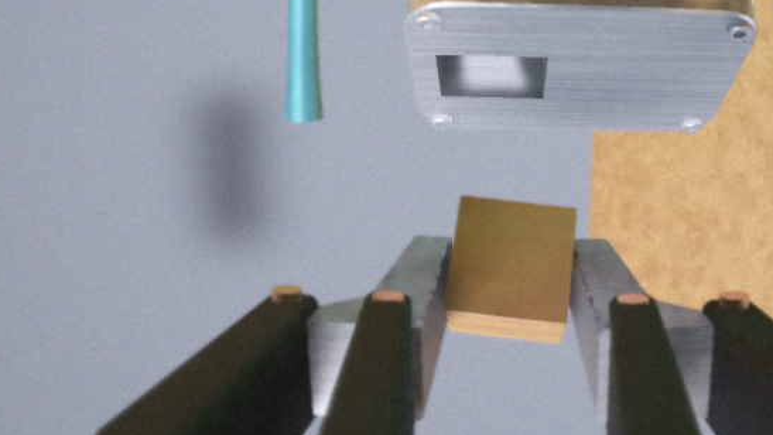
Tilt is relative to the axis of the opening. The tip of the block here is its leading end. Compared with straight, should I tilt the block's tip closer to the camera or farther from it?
Closer to the camera.

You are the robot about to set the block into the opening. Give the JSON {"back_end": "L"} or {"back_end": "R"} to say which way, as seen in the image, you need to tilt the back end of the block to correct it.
{"back_end": "R"}

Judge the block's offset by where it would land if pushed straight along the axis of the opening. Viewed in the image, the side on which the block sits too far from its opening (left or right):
Right

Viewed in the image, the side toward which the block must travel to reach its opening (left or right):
Left
